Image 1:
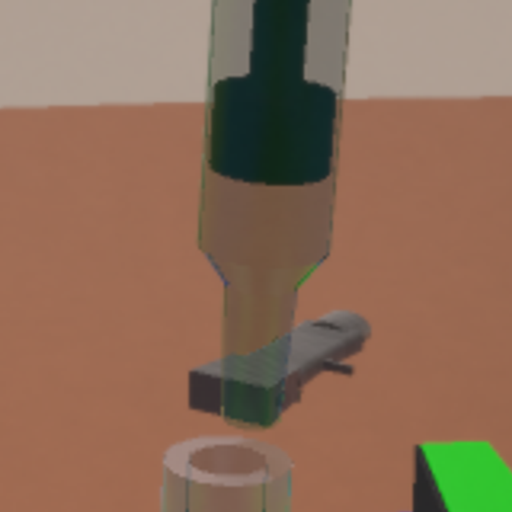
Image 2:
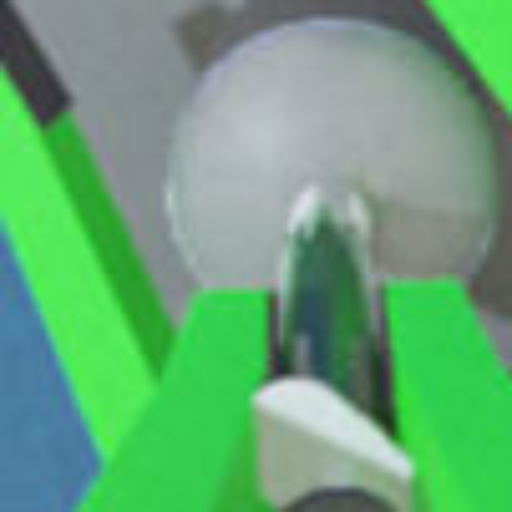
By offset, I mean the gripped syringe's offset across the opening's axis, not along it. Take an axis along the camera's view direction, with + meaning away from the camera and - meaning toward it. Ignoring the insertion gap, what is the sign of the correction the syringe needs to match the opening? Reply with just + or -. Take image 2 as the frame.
+
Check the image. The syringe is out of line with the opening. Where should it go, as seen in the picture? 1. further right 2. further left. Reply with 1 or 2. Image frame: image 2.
1
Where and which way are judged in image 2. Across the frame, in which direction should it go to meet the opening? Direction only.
right
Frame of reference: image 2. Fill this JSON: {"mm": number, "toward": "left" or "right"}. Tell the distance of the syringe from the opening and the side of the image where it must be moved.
{"mm": 0.6, "toward": "right"}
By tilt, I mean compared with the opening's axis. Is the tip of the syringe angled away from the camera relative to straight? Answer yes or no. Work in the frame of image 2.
no
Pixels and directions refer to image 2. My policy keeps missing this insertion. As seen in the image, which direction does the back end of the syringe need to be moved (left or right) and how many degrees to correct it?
Left, 3 degrees
